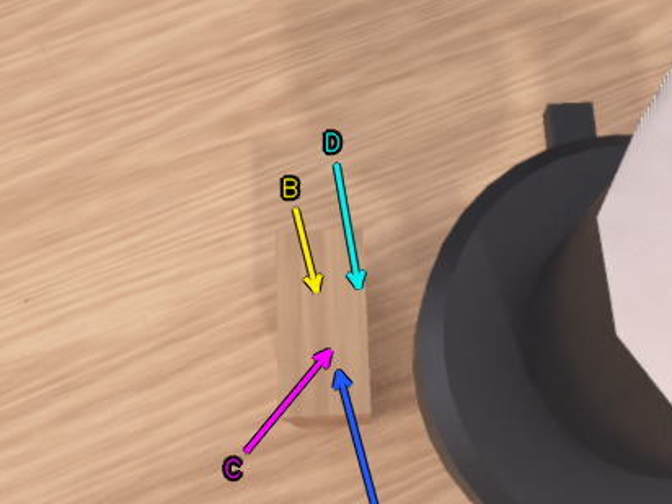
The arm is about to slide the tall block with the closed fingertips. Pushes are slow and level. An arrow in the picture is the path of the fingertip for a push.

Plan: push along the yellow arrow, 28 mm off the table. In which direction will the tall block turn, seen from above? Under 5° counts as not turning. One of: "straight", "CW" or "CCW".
straight

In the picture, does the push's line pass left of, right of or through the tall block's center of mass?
Through it

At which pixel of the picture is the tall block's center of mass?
[327, 337]
